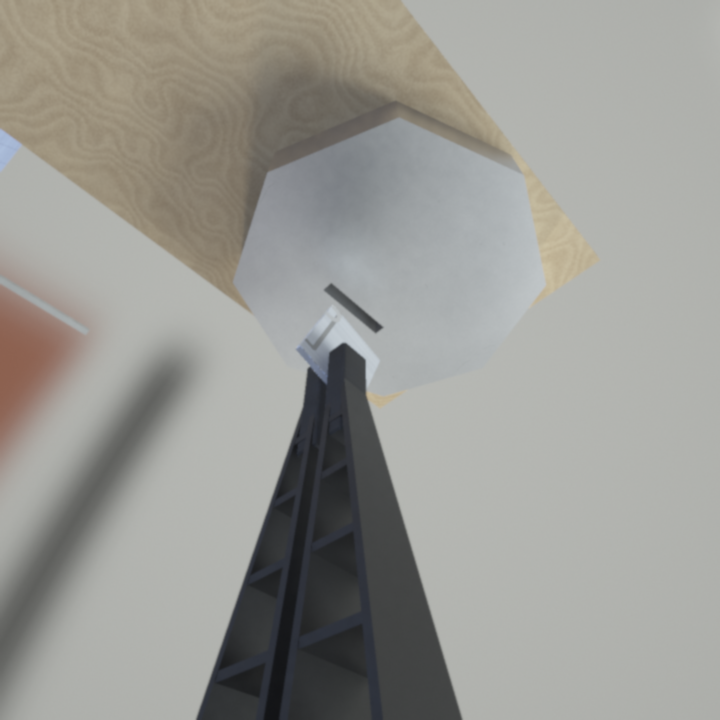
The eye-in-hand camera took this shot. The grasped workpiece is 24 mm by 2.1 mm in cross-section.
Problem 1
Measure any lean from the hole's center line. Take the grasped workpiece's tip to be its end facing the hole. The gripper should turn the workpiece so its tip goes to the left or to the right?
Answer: So the tip goes to the left.

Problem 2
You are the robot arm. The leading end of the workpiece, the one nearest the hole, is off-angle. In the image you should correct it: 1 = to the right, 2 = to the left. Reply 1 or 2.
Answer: 2

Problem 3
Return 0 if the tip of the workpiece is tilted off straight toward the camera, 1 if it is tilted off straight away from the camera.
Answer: 1

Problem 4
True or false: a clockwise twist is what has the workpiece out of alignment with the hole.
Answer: True
